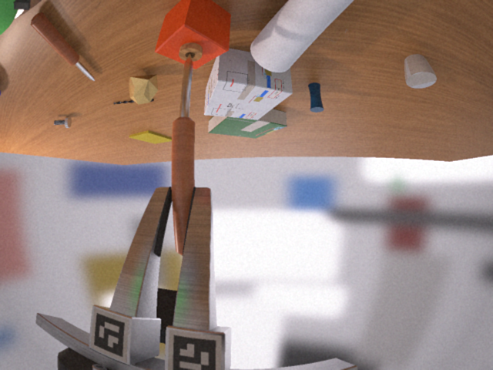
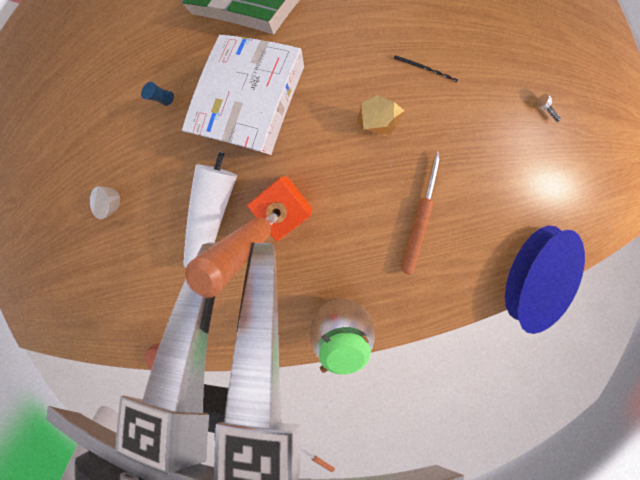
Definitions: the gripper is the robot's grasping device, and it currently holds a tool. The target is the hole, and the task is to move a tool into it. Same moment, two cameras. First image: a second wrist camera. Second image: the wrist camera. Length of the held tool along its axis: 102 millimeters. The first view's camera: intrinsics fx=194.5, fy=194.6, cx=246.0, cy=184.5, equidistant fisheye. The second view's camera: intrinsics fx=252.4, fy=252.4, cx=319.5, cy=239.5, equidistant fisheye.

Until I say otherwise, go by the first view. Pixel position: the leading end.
x=189, y=53

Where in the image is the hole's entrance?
x=190, y=55

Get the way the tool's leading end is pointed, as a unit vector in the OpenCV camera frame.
[-0.02, -1.00, -0.02]

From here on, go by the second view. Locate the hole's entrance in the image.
x=276, y=212

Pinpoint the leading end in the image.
x=275, y=215

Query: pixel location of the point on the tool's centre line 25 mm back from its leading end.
x=267, y=222

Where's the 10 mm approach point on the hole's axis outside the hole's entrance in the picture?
x=273, y=215

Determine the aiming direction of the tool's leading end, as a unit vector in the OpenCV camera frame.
[0.02, -0.25, 0.97]

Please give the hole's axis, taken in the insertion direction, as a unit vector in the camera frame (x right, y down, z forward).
[0.00, -0.27, 0.96]

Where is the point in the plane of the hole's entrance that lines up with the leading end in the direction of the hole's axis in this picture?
x=276, y=215

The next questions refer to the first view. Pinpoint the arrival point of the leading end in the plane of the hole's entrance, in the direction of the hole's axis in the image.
x=189, y=53

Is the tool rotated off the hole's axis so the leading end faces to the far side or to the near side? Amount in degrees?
1 degree to the near side

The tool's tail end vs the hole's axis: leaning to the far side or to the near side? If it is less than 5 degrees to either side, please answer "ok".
ok

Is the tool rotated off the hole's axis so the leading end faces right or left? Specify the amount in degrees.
1 degree left

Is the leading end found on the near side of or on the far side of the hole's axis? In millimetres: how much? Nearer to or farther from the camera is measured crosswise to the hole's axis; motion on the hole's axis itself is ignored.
1.5 mm to the near side

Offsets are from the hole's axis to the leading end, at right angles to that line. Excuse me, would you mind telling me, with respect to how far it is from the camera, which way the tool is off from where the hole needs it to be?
Too near the camera
